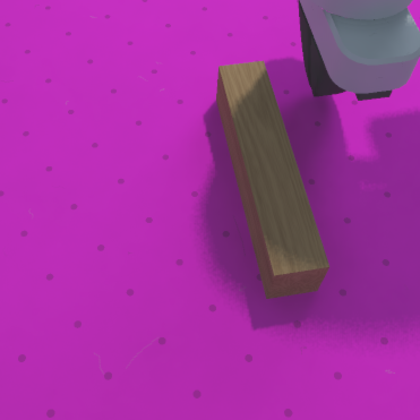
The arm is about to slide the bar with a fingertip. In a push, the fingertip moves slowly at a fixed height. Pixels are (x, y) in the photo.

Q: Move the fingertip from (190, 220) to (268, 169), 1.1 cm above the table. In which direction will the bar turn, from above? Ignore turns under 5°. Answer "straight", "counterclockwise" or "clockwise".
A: straight
